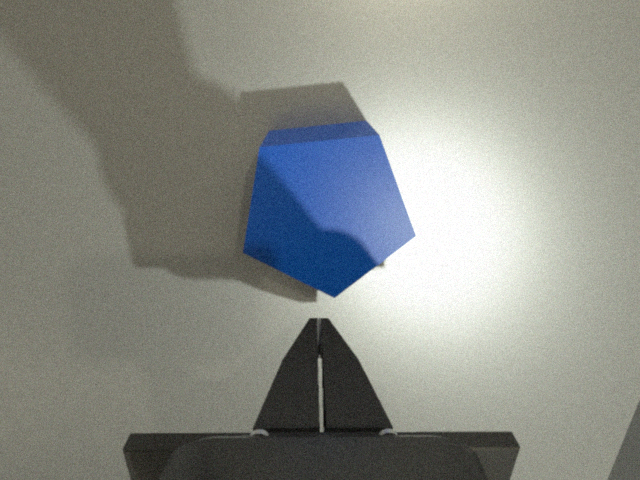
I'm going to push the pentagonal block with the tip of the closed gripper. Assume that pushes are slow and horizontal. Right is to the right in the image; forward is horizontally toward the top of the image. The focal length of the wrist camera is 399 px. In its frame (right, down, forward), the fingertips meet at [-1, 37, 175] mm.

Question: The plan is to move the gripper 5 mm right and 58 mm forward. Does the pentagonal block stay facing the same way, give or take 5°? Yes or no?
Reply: No

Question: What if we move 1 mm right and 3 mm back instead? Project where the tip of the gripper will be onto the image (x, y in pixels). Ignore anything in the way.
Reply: [320, 330]

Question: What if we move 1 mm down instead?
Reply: [318, 323]

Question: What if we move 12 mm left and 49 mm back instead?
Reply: [295, 406]
